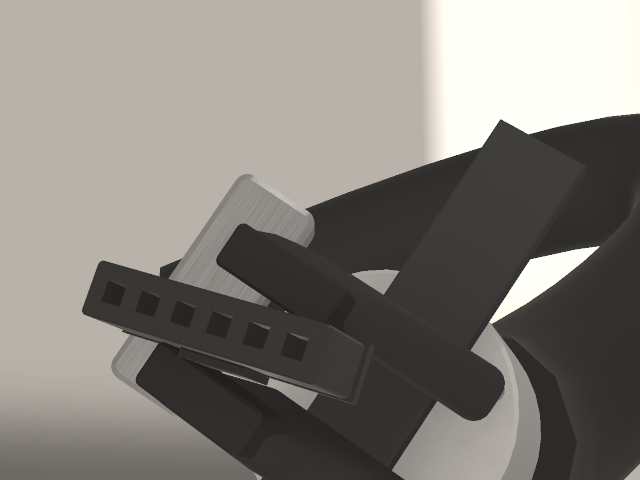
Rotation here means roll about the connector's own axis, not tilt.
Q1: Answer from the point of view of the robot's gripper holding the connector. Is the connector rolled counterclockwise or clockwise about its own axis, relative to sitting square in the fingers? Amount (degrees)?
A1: clockwise, 16°
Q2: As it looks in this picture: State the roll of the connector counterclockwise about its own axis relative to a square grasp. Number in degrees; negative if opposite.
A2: 16
